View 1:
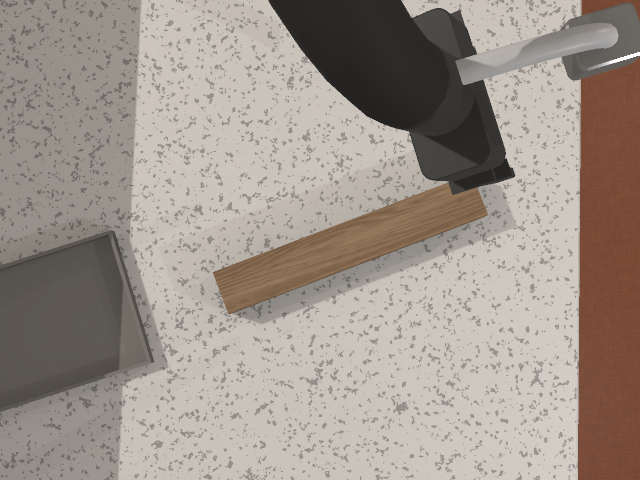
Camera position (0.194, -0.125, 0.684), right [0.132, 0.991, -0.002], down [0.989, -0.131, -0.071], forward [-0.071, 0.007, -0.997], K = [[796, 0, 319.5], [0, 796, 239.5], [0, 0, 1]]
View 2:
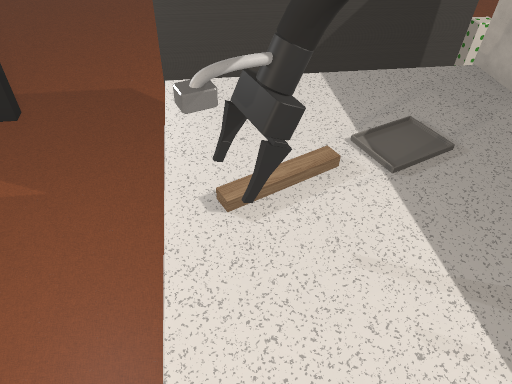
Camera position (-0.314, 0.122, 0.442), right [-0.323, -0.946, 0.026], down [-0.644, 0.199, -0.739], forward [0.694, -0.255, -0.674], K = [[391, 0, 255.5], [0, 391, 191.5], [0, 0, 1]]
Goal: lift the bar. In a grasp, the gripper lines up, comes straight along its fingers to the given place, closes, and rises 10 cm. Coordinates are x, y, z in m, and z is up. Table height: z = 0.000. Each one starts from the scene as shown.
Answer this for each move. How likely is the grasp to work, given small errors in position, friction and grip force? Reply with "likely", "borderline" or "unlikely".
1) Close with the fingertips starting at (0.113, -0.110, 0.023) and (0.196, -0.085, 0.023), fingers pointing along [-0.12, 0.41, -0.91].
likely
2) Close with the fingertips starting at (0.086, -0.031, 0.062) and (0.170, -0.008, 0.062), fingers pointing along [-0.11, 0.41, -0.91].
unlikely
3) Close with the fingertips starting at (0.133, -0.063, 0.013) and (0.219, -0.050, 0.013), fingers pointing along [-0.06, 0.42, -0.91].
unlikely
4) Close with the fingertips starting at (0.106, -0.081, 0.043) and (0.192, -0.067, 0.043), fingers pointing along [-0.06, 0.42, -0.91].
unlikely
